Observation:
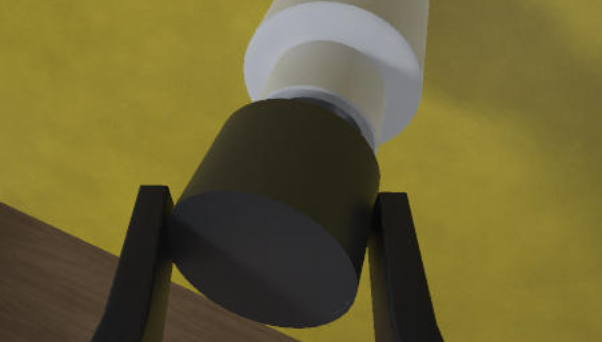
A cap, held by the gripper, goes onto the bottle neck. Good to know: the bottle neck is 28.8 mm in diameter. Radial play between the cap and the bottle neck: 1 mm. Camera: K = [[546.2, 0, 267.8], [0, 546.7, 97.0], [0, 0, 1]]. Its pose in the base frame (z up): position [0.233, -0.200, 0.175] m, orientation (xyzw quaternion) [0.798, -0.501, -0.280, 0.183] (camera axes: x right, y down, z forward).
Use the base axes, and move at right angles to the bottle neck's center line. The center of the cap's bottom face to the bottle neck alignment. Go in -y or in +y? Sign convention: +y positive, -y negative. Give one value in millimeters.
-1

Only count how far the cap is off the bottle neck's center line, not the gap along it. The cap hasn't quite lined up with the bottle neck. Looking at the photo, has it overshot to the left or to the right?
It has overshot to the left.

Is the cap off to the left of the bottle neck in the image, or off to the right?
It's off to the left.

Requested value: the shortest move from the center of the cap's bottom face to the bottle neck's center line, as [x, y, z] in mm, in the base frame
[-0.3, -1.4, 0.0]

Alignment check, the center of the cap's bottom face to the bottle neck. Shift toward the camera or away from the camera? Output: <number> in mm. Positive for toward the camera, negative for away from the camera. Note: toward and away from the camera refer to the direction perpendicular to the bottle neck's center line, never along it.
0

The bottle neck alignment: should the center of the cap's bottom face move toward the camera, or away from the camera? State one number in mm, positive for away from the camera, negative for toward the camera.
0

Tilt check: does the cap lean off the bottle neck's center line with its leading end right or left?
Right

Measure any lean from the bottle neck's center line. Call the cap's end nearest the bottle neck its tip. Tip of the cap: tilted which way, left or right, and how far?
2° to the right

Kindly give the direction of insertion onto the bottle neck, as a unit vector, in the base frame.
[0.00, 0.00, -1.00]

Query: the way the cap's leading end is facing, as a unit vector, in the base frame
[0.01, -0.04, -1.00]
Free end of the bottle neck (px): (310,141)
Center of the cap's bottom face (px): (296,166)
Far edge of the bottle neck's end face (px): (296,182)
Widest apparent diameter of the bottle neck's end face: 127 px
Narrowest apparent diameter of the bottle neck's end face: 94 px
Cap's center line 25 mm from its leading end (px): (257,263)
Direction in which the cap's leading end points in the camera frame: [0.30, -0.56, 0.77]
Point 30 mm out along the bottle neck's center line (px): (276,249)
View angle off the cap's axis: 45°
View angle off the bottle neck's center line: 42°
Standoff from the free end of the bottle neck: 9 mm
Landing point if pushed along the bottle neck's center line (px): (305,137)
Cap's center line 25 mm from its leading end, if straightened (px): (262,265)
